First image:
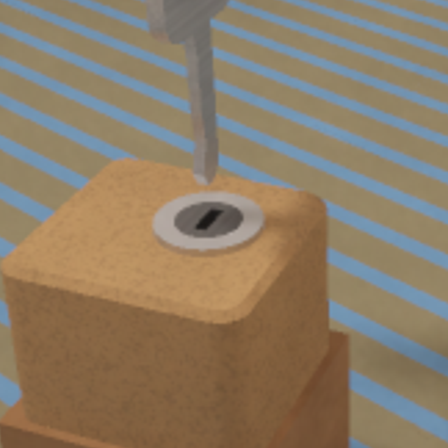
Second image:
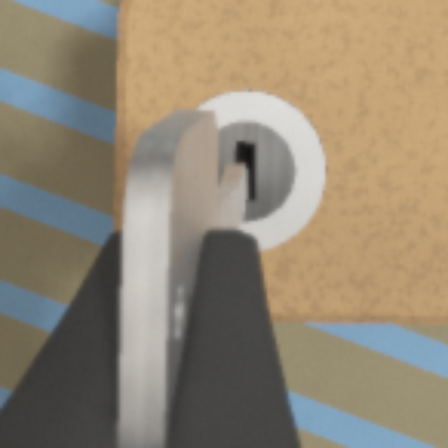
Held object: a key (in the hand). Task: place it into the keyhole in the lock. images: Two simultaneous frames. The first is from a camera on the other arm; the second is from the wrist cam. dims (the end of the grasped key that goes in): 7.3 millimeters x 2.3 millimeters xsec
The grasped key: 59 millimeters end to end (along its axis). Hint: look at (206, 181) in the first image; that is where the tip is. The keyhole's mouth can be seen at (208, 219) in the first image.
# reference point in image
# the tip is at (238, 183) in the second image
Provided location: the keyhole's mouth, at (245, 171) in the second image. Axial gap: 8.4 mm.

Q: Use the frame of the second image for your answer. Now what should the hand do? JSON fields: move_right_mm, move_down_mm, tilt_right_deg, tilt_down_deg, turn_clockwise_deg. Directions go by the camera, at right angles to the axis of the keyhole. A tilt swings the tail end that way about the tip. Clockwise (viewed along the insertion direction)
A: {"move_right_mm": 0.0, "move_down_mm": 0.0, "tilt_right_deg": 0, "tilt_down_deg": 0, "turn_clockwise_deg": 0}
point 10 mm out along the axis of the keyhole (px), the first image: (205, 174)
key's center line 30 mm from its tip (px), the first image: (196, 35)
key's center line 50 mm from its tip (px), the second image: (166, 298)
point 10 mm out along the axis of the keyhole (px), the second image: (236, 185)
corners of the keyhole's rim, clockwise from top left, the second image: (235, 141), (256, 142), (255, 201), (234, 200)
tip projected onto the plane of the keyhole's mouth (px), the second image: (245, 171)
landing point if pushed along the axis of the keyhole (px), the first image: (208, 219)
